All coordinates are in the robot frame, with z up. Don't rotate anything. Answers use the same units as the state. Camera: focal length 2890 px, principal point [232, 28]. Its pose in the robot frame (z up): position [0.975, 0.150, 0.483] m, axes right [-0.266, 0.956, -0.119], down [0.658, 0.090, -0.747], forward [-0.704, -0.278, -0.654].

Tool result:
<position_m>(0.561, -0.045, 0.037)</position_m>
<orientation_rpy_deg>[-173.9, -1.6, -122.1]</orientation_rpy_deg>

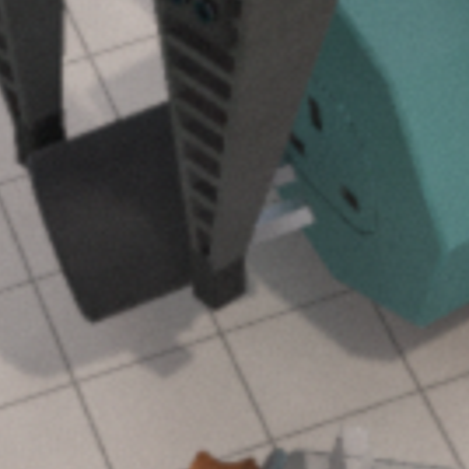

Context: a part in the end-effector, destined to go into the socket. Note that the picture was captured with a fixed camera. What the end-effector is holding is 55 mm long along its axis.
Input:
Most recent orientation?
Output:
[-173.9, -1.6, -122.1]
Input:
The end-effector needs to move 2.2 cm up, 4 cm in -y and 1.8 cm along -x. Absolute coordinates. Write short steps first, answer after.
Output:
Now at (0.561, -0.045, 0.037)
Move by (-0.018, -0.040, 0.022)
x: 0.561 - 0.018 = 0.543
y: -0.045 - 0.040 = -0.085
z: 0.037 + 0.022 = 0.059
=> (0.543, -0.085, 0.059)
